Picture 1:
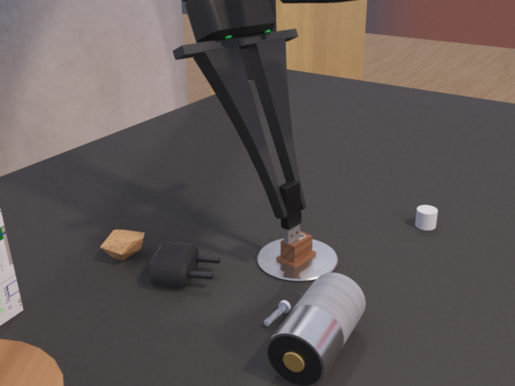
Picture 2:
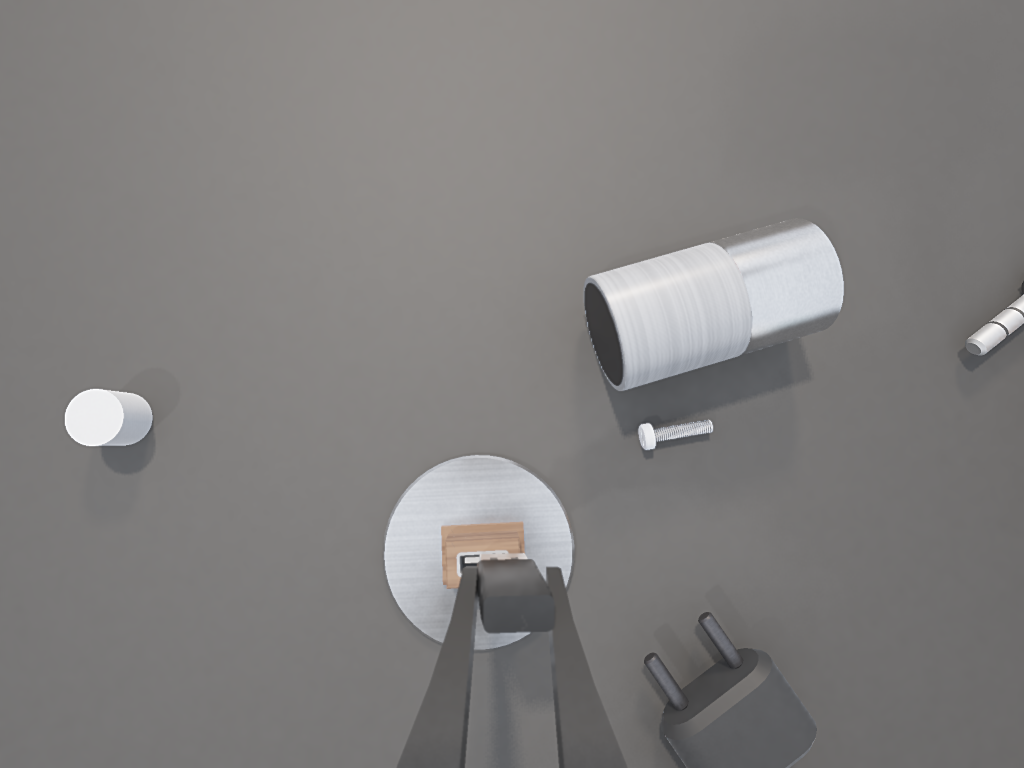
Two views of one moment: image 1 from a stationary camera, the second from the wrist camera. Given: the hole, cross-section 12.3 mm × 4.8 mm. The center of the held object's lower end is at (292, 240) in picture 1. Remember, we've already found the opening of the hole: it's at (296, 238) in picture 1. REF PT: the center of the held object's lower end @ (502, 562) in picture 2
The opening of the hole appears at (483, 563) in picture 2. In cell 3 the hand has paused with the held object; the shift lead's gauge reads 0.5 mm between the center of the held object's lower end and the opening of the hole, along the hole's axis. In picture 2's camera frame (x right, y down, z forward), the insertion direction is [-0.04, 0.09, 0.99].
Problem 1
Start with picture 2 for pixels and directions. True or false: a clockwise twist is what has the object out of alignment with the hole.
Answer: True
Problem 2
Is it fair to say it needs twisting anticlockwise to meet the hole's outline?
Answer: Yes
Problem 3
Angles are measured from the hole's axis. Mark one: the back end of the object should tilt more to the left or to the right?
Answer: left
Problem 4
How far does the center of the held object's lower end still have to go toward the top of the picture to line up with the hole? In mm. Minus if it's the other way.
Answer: 0
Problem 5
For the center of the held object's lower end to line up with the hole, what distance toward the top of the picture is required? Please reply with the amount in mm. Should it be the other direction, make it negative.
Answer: 0
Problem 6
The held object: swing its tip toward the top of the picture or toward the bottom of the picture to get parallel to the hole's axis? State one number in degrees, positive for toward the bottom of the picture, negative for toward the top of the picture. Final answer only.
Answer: 1
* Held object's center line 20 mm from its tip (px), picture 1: (290, 214)
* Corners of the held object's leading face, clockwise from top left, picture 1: (283, 243), (295, 235), (300, 237), (288, 245)
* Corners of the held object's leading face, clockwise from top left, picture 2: (479, 553), (525, 552), (525, 570), (479, 571)
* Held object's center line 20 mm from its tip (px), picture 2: (509, 582)
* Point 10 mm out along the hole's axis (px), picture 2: (482, 572)
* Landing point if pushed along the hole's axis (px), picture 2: (502, 561)
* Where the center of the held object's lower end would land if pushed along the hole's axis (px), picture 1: (292, 241)
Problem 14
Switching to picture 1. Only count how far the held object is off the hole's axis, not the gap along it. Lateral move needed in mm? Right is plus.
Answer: 3 mm
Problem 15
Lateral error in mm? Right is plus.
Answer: -3 mm
